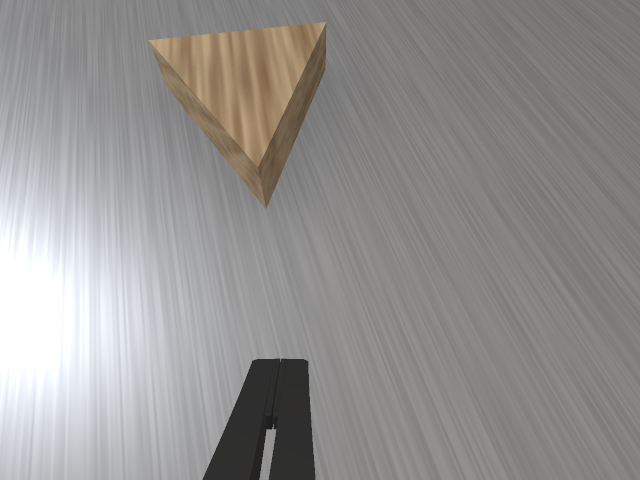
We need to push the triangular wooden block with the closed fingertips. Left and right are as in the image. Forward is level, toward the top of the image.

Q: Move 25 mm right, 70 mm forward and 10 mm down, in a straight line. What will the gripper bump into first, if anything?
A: Nothing

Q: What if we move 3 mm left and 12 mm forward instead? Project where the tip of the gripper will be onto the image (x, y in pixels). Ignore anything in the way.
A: [271, 321]

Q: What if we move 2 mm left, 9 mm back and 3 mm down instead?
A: [272, 402]
